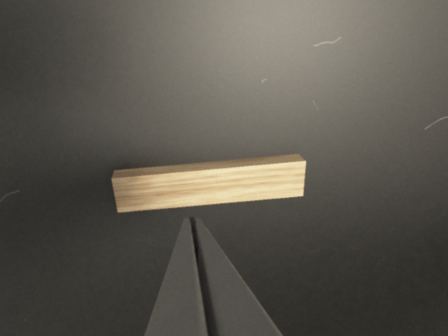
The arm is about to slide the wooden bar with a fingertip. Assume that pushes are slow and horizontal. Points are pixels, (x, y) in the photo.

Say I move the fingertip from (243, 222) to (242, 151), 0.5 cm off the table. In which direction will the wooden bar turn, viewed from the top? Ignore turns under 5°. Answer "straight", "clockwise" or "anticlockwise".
anticlockwise
